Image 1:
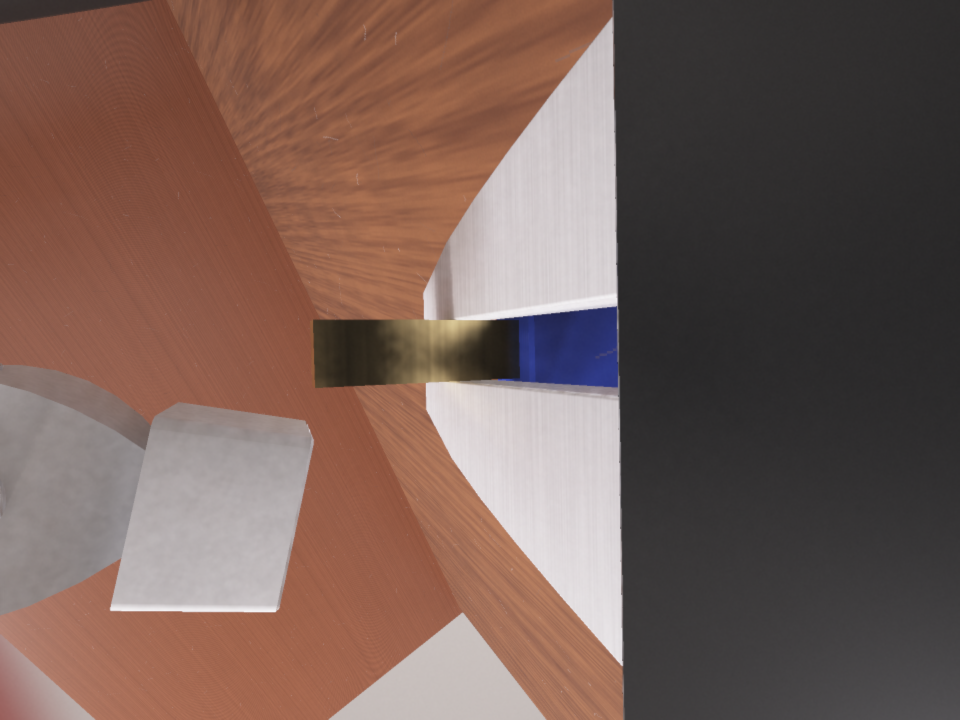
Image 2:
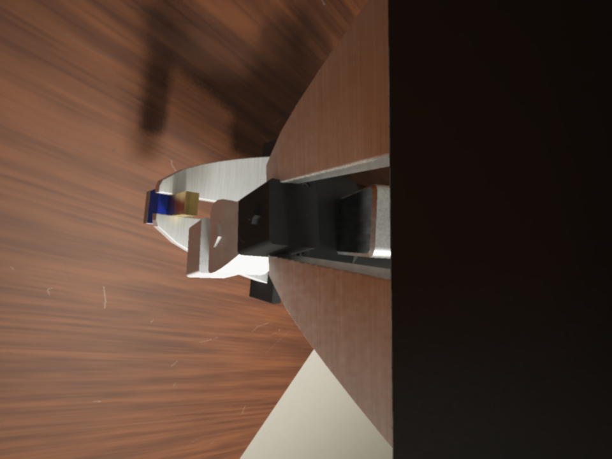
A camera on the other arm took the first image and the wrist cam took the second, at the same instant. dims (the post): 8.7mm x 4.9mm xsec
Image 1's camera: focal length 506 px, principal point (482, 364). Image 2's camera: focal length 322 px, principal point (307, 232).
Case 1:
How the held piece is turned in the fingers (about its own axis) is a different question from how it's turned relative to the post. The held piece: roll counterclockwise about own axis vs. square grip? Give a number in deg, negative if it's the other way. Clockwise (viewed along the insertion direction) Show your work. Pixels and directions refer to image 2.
Across its leading end, its midline runs from (206, 277) to (208, 228)
Square in the fingers, that would run from (210, 277) to (204, 228)
So it's rolled about 9° clockwise
=> -9
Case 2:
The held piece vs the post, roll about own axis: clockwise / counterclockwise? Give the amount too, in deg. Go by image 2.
Clockwise, 1°
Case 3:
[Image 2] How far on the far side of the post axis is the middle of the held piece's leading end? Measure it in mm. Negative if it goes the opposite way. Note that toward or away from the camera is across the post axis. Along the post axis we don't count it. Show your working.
Image 2: leading end at (207, 252), post at (191, 203)
Image 1: leading end at (294, 506), post at (312, 353)
Let g be the gap along the axis, d the offset away from image 2's camera, and s the offset downward in image 2
s ≈ 18.1 mm
In image 2 it looks 1.8 mm out along the axis: 0.27 g + 0.93 d - 0.25 s = 1.8
In image 1 it looks 2.6 mm out along the axis: 1.0 g - 0.07 d = 2.6
Solving: g = 3.0 mm, d = 5.9 mm
=> 5.9
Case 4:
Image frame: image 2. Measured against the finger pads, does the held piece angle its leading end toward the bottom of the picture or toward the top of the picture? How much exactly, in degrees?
Down, 13°
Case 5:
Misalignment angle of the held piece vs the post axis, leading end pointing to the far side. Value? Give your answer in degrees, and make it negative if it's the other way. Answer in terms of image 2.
0
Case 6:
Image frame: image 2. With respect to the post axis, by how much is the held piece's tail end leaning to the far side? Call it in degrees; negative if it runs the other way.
0
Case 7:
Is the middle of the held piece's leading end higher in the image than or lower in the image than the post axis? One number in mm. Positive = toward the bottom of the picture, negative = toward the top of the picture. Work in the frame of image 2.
18.1
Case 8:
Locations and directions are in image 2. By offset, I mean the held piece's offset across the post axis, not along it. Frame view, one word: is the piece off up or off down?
down
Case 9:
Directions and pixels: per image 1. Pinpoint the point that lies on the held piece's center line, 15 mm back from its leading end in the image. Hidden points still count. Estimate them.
(146, 493)
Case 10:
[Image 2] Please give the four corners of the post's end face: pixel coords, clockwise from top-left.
(186, 191), (199, 193), (197, 216), (183, 214)
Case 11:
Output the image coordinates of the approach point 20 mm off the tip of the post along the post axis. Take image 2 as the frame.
(209, 200)
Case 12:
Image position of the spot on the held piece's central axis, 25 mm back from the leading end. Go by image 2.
(234, 241)
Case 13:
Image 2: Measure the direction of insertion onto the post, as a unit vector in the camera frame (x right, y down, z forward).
[-0.58, -0.02, 0.82]
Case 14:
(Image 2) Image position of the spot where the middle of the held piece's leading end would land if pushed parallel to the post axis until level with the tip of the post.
(204, 252)
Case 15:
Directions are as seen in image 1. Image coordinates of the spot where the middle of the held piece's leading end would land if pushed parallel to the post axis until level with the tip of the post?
(321, 502)
